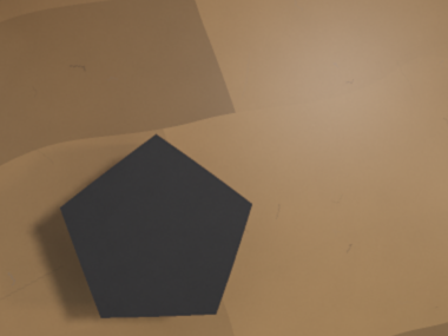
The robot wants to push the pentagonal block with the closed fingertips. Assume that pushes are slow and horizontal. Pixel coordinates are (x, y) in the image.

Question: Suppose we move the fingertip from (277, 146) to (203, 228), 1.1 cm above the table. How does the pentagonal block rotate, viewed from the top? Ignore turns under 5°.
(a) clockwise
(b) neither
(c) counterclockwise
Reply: a
